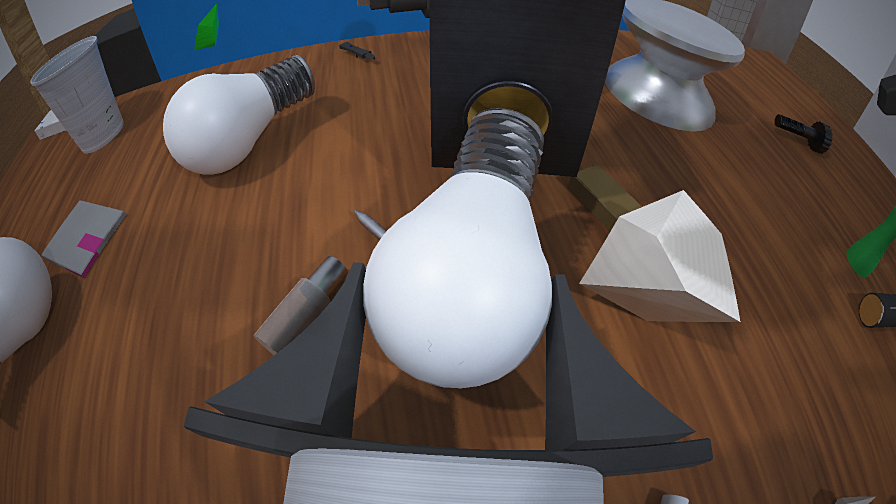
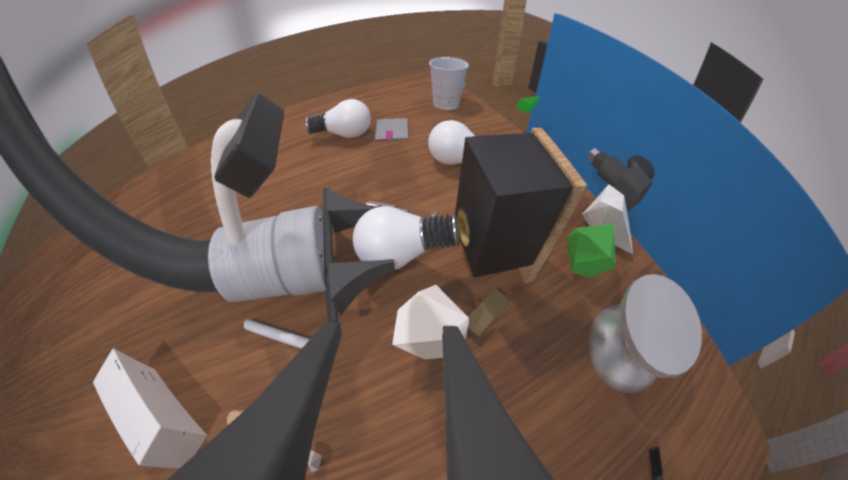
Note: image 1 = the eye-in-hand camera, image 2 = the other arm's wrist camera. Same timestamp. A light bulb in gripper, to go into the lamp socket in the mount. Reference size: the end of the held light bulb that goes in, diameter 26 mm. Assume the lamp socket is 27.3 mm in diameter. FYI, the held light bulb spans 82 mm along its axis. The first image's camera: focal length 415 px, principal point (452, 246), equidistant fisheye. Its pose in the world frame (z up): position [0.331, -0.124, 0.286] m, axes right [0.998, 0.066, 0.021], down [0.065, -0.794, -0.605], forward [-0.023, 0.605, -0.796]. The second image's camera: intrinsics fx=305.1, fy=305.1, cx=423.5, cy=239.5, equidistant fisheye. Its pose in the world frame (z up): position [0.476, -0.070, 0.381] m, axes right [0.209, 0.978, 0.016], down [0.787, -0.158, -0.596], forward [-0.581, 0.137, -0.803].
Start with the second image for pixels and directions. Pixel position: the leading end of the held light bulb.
(457, 229)
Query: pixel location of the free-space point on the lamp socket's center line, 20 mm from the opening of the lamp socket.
(437, 231)
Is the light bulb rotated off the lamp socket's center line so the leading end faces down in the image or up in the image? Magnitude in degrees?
2 degrees down
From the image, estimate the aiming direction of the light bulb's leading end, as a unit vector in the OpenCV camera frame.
[0.97, -0.12, -0.20]
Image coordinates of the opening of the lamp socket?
(463, 227)
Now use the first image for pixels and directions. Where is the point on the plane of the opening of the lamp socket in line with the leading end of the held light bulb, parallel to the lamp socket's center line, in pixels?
(506, 125)
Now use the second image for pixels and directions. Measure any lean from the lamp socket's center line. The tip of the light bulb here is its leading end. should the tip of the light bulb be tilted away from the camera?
yes
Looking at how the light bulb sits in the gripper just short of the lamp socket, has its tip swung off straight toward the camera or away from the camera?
Its tip has swung 20° toward the camera.
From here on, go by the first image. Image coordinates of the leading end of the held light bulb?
(507, 133)
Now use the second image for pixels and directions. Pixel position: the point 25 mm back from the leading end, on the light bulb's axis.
(424, 233)
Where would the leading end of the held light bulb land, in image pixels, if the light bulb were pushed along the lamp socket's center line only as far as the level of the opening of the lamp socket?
(462, 228)
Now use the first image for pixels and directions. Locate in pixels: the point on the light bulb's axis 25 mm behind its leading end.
(488, 195)
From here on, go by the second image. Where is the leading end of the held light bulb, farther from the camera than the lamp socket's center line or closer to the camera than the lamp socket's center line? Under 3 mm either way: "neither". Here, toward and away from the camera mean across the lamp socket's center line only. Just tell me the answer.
neither
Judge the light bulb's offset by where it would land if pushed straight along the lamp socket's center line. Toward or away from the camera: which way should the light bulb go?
Toward the camera
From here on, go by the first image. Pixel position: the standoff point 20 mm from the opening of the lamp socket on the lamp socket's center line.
(510, 159)
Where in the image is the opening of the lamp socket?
(508, 121)
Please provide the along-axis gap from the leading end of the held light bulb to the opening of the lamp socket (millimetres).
4.2
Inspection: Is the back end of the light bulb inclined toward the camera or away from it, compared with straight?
The back end is inclined 12° away from the camera.
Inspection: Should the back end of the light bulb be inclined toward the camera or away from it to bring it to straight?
The back end should be inclined 12° toward the camera.
